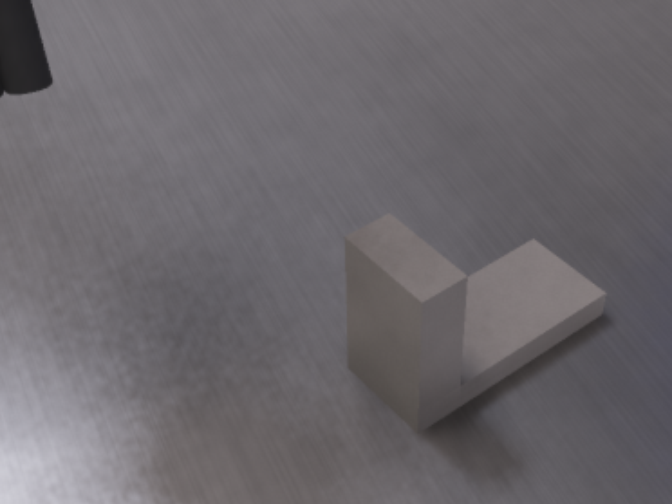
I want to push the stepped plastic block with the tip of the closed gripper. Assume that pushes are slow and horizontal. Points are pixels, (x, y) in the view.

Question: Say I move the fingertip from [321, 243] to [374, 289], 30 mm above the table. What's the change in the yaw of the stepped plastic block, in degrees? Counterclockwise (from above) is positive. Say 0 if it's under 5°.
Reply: 16
